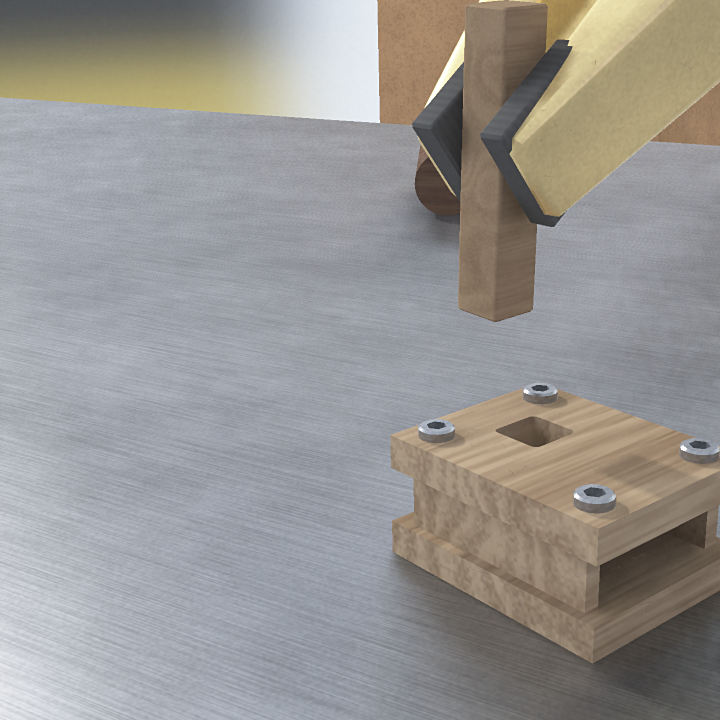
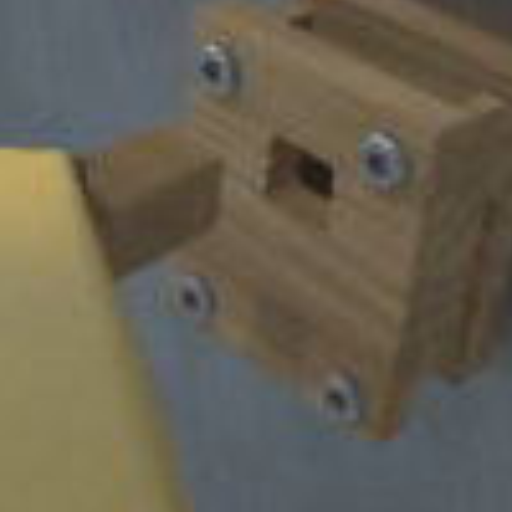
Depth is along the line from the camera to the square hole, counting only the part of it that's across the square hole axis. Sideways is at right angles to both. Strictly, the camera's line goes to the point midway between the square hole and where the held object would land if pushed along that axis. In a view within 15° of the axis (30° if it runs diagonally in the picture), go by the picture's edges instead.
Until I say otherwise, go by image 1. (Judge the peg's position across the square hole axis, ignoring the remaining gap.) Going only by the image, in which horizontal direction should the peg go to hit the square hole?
Rightward

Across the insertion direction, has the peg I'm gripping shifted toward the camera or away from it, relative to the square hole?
It has shifted away from the camera.

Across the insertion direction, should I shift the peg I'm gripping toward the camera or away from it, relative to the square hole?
I should shift it toward the camera.

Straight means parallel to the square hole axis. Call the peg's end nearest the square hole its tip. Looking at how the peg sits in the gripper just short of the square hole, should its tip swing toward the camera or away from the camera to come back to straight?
Its tip should swing 2° toward the camera.

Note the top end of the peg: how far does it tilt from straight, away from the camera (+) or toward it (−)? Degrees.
-2°

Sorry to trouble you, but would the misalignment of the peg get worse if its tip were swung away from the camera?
Yes
